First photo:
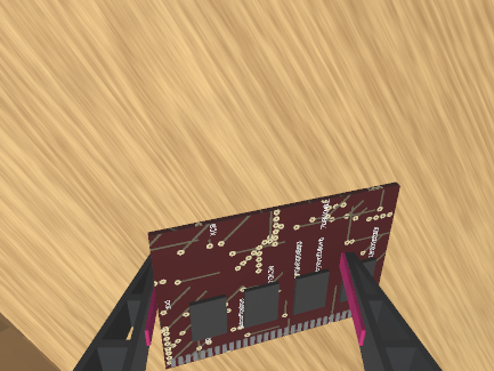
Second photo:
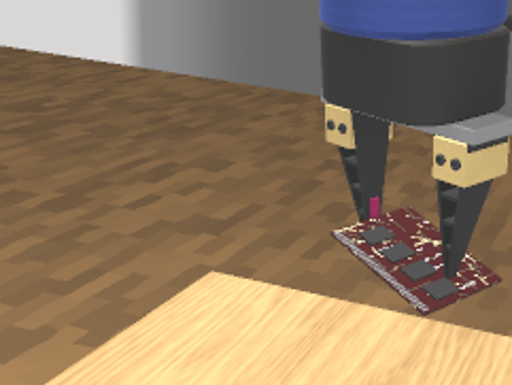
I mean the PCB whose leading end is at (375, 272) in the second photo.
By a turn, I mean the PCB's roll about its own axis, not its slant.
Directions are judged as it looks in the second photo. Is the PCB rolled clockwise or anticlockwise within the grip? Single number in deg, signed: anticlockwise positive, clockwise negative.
-16
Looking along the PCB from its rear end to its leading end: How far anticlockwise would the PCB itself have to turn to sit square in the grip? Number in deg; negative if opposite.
-16
